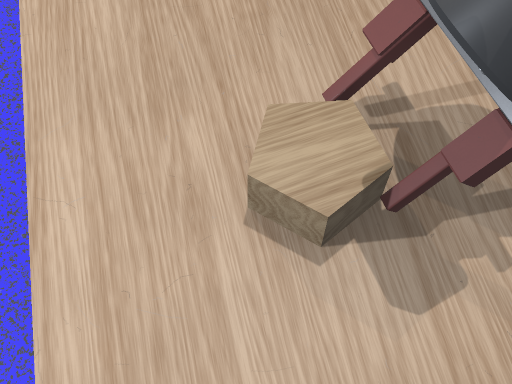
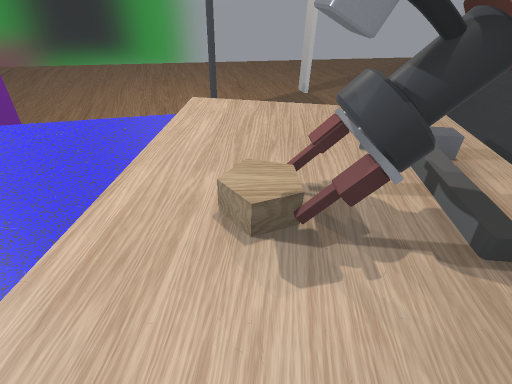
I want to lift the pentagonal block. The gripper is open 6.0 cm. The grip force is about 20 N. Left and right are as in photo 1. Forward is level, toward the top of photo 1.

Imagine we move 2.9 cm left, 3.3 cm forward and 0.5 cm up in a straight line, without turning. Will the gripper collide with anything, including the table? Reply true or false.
true
